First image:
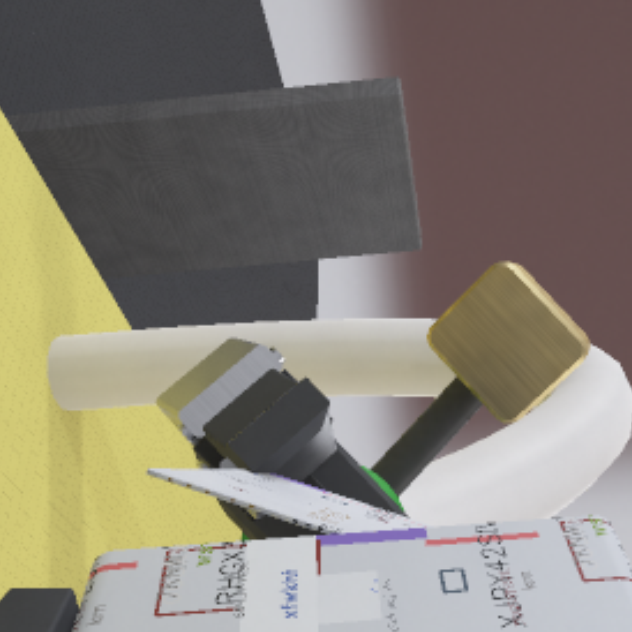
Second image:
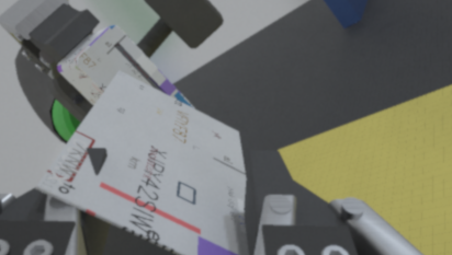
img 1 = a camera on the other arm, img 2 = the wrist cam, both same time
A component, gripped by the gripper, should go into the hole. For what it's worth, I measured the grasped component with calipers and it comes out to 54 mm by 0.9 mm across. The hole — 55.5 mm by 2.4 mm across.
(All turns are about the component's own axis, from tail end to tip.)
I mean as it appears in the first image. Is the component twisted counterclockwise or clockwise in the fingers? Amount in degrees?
28.1° counterclockwise

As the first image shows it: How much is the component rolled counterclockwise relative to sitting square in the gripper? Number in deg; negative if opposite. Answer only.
28.1
